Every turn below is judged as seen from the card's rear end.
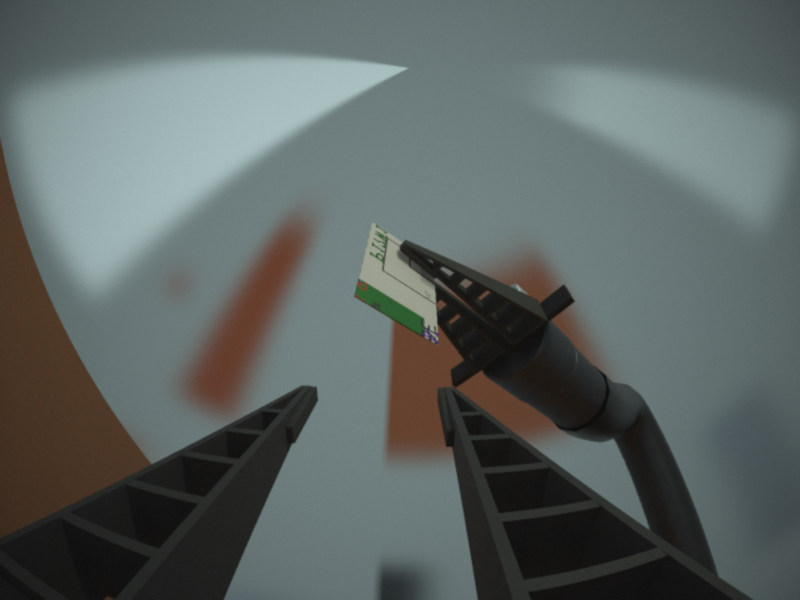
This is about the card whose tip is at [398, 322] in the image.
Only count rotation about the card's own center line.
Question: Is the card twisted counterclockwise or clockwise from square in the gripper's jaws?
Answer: Clockwise
